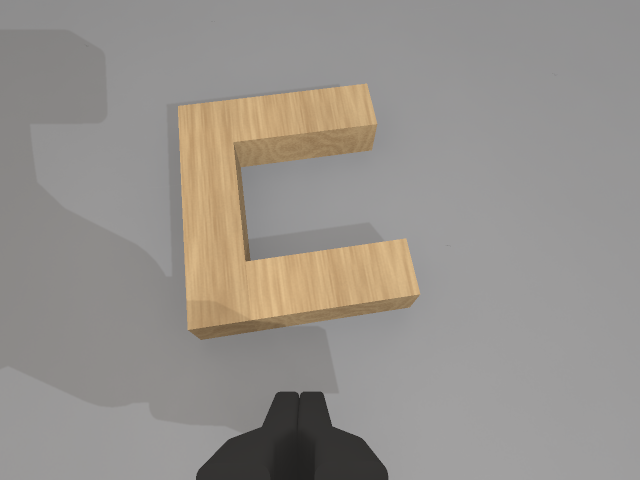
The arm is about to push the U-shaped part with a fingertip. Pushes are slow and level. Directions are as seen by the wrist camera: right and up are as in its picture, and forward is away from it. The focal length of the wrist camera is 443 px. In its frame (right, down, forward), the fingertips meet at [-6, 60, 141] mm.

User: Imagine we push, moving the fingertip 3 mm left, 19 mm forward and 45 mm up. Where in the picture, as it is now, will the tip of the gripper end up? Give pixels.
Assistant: [293, 280]

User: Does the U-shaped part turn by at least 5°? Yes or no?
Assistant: No
